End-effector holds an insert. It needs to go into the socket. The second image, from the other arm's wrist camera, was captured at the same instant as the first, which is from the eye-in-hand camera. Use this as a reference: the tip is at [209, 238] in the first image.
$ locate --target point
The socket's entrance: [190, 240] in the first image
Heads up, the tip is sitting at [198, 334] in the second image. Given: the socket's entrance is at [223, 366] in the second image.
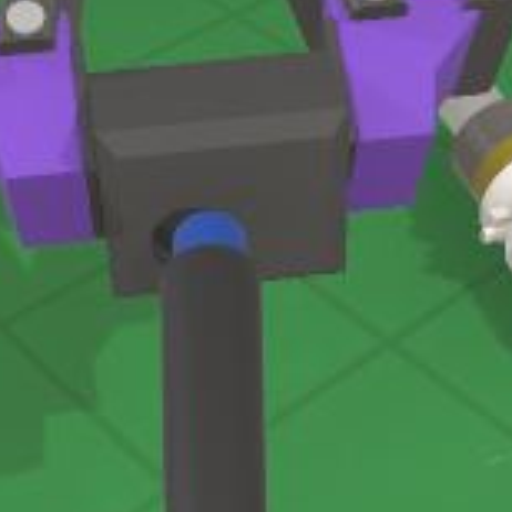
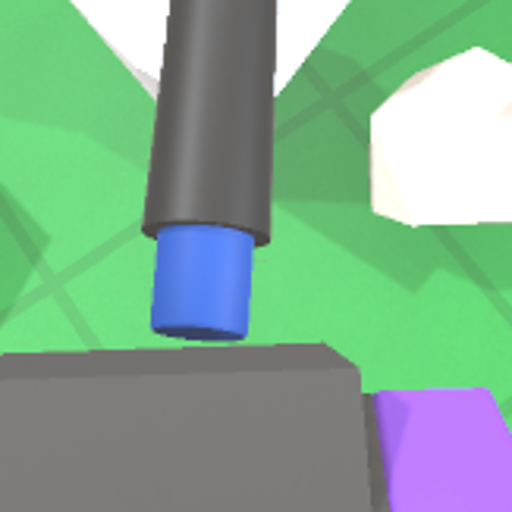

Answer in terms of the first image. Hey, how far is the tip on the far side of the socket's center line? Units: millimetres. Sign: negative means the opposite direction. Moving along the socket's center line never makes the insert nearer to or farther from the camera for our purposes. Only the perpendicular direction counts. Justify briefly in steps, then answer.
The first image: tip at [209, 238], socket at [190, 240]
The second image: tip at [198, 334], socket at [223, 366]
Let g be the gap along the axis, d the offset away from the first image's camera, and s the offset to the right in the first image
s ≈ 2.3 mm
In the first image it looks 0.2 mm out along the axis: 0.6 g + 0.8 d - 0.01 s = 0.2
In the second image it looks 2.8 mm out along the axis: 0.99 g - 0.12 d + 0.02 s = 2.8
Solving: g = 2.6 mm, d = -1.7 mm
=> -1.7
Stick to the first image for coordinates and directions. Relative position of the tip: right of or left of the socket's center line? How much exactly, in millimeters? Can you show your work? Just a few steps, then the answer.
Tip at [209, 238], socket at [190, 240]
Gap along the axis ≈ 2.6 mm
Pushed straight in, it lands at [207, 226]
Its miss has a component of 18.9 px right
Scale that way ≈ 8.38 px/mm
Offset = 18.9 / 8.38 = 2.3 mm
=> 2.3 mm right
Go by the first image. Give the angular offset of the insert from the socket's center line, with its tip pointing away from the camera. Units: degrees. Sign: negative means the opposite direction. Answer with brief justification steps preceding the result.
If it were straight, the insert would be seen about 37° from end-on
It's seen about 37° from end-on
Its tail end leans 37 - 37 = 0°
=> 0
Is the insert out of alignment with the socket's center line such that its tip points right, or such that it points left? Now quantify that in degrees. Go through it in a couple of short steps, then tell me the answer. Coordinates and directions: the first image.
Tip at [209, 238]
30 mm back along its center line: [213, 415]
If it were straight, that would be at [247, 414]
The difference has a component of 33.2 px left
At about 9.92 px/mm, that's 33.2 / 9.92 = 3.3 mm
Its tail end leans asin(3.3 / 30) = 6° that way, so its tip points right
=> 6 degrees right
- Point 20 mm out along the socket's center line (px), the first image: [211, 349]
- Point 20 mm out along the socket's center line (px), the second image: [213, 146]
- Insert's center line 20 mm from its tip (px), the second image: [214, 114]
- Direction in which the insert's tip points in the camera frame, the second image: [-0.08, 0.93, -0.36]
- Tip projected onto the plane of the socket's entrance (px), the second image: [199, 364]
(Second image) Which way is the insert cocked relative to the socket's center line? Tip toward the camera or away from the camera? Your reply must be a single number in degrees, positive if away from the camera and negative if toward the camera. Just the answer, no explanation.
0
